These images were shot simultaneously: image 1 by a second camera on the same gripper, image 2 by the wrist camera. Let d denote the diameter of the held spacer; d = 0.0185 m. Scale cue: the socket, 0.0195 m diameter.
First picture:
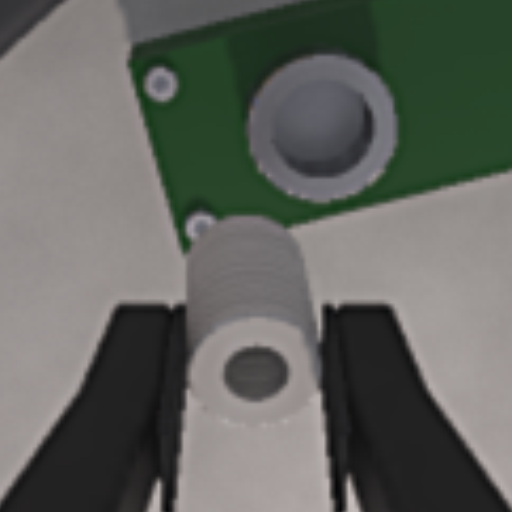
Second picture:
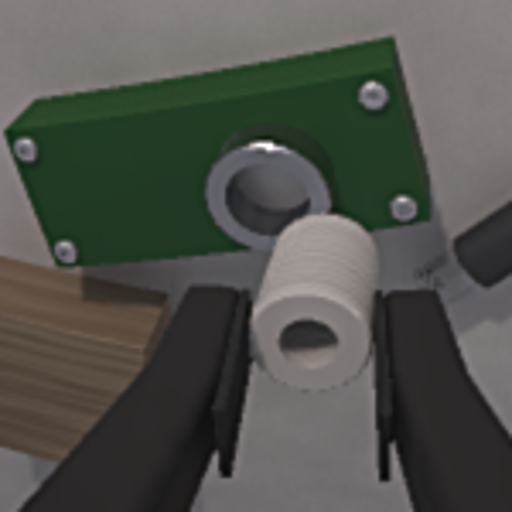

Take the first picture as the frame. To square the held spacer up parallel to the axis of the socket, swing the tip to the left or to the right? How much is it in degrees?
3° left

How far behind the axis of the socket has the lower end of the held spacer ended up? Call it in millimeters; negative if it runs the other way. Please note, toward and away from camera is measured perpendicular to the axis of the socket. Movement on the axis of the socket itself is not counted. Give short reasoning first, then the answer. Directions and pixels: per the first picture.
The first picture: tip at (244, 268), socket at (323, 129)
The second picture: tip at (326, 260), socket at (267, 200)
Let g be the gap along the axis, d the offset away from the first picture's camera, and s the offset to the right in the first picture
s ≈ -20.1 mm
In the first picture it looks 13.3 mm out along the axis: 0.27 g + 0.95 d + 0.17 s = 13.3
In the second picture it looks 7.3 mm out along the axis: 0.52 g - 0.7 d + 0.49 s = 7.3
Solving: g = 41.0 mm, d = 5.9 mm
So: 5.9

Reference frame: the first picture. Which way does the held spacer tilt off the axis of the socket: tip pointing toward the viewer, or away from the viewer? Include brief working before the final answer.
If it were straight, the held spacer would be seen about 21° from end-on
It's seen about 29° from end-on
Its rear end leans 29 - 21 = 8° away from the viewer, so its tip points toward the viewer
So: Toward

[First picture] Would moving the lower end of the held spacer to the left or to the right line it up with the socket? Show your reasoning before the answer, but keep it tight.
Tip at (244, 268), socket at (323, 129)
Gap along the axis ≈ 40.9 mm
Pushed straight in, it lands at (232, 191)
Its miss has a component of 106.3 px to the left
Scale that way ≈ 5.28 px/mm
Offset = 106.3 / 5.28 = 20.1 mm
So: Right
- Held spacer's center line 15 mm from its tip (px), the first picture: (250, 318)
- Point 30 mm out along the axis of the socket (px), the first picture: (346, 173)
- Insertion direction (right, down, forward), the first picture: [-0.08, -0.38, 0.92]
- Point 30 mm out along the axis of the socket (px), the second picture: (243, 273)
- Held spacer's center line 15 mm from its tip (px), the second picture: (318, 299)
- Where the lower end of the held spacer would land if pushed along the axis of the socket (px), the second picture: (343, 158)
